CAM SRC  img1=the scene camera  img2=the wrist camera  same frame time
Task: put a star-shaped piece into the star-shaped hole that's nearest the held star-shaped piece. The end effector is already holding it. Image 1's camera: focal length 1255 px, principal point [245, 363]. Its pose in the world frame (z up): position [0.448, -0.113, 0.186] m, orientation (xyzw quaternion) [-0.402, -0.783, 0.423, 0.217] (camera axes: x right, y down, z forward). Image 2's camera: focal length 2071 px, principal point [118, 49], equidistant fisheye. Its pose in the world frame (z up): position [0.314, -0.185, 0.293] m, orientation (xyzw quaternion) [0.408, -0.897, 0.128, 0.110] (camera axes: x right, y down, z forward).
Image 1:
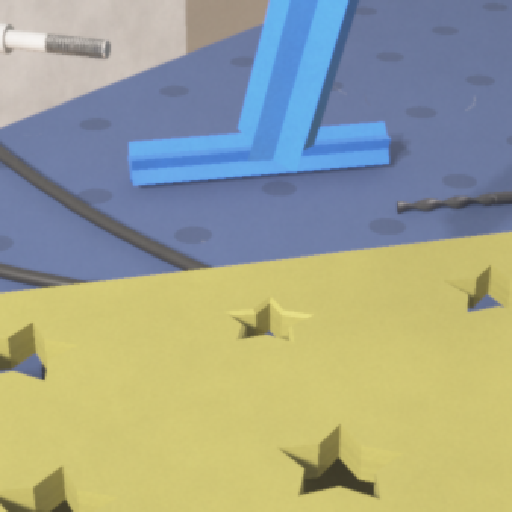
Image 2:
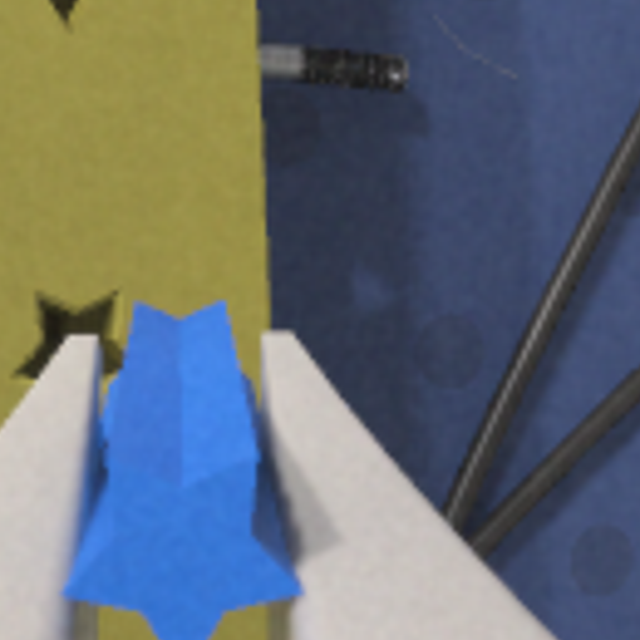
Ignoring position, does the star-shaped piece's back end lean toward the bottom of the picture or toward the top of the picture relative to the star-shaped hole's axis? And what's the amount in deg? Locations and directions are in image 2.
8° down
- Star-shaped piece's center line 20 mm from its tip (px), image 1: [299, 59]
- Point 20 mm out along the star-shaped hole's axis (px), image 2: [132, 352]
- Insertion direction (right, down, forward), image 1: [0.00, 0.84, 0.55]
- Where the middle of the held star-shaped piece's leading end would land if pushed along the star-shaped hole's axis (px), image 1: [272, 322]
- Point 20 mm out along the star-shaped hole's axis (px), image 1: [268, 233]
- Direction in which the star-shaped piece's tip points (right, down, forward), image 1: [-0.19, 0.62, 0.76]
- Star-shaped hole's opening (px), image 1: [267, 320]

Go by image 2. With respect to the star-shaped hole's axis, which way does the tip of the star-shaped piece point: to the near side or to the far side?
Far side
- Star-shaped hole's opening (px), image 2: [81, 352]
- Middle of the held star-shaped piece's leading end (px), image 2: [180, 360]
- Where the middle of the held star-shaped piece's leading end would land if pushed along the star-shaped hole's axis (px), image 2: [74, 359]
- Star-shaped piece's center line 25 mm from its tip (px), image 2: [181, 396]
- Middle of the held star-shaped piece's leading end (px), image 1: [274, 145]

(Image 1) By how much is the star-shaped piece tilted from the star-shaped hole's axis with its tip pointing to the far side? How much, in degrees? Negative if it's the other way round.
17

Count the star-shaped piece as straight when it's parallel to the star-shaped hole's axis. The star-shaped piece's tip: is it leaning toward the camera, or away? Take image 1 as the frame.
away
